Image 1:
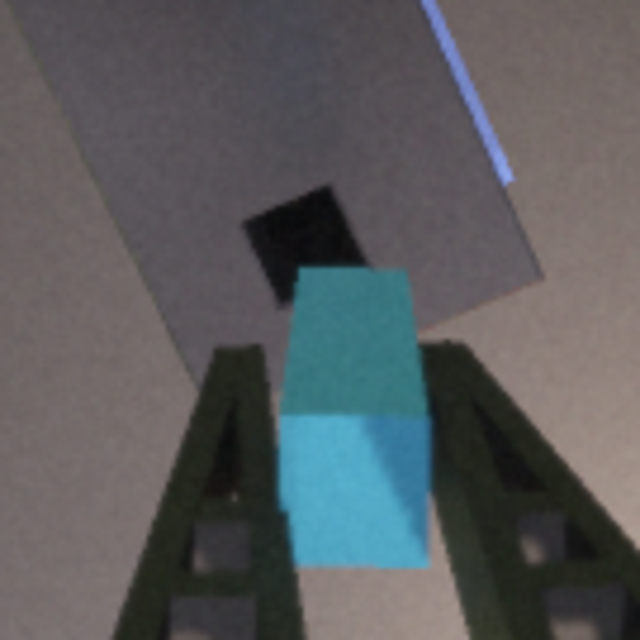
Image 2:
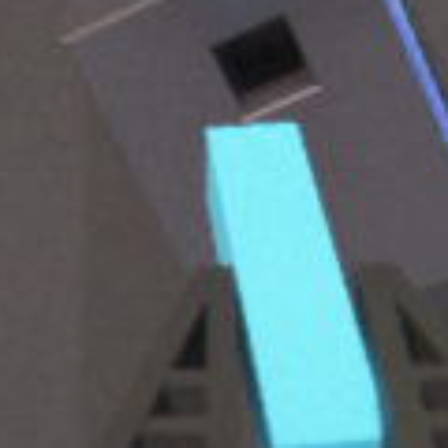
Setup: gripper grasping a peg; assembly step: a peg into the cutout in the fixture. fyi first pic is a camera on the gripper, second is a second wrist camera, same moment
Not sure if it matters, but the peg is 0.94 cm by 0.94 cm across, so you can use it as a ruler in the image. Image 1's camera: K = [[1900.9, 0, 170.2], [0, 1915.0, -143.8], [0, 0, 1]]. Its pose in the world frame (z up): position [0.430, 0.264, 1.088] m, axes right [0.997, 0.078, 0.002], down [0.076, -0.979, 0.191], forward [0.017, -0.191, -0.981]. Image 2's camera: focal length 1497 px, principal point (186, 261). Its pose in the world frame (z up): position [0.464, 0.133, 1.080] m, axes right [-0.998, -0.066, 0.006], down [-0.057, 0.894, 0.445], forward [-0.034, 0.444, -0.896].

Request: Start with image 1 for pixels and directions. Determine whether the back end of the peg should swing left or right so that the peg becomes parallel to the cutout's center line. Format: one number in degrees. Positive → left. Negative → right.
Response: -3
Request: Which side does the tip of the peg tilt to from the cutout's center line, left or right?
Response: Right
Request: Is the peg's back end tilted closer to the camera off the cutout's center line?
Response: Yes
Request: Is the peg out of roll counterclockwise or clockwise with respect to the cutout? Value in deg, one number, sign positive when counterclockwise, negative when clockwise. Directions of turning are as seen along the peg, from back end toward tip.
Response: -24
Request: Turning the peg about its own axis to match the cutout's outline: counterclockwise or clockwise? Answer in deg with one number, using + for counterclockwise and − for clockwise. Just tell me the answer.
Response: +24
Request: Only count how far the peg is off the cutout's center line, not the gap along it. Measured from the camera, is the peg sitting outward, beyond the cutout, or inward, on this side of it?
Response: Inward
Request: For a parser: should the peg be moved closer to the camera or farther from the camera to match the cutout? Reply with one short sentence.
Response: It should be moved farther from the camera.
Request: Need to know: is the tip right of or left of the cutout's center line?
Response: Right
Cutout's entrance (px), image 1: (304, 246)
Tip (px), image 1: (353, 322)
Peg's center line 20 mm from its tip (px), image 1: (353, 381)
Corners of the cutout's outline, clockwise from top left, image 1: (240, 223), (329, 185), (368, 268), (280, 306)
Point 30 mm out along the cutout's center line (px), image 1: (329, 386)
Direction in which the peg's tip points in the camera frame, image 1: [0.10, 0.02, 1.00]
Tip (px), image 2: (250, 162)
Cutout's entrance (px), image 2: (264, 68)
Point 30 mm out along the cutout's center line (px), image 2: (279, 165)
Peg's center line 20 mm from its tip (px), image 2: (279, 279)
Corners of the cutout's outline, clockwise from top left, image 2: (210, 50), (284, 16), (316, 86), (244, 118)
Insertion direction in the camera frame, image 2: [-0.01, -0.44, 0.90]
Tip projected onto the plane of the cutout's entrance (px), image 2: (242, 88)
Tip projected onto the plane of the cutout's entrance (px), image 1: (330, 221)
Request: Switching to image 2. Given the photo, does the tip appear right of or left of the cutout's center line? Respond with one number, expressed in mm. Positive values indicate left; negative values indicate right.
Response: +2.9
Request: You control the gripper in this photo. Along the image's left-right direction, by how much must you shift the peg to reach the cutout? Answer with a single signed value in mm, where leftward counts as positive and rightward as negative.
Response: -2.9 mm
